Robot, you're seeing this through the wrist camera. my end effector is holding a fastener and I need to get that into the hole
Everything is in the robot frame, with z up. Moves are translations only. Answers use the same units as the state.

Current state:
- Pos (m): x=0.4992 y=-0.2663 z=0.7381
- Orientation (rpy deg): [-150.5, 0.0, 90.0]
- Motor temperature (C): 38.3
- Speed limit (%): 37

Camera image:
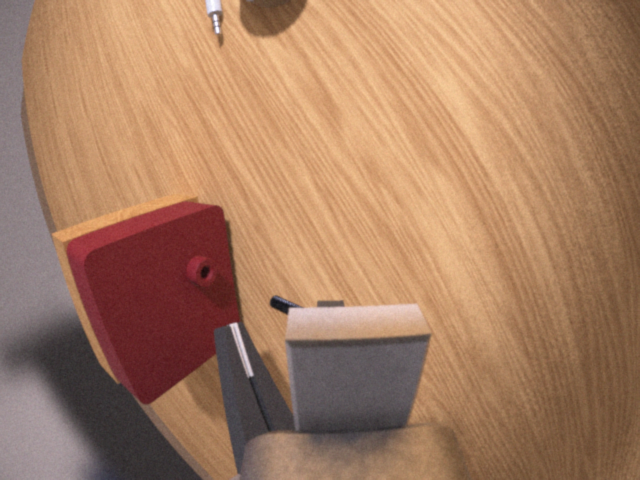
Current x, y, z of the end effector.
x=0.4992 y=-0.2663 z=0.7381
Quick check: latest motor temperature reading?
38.3 C
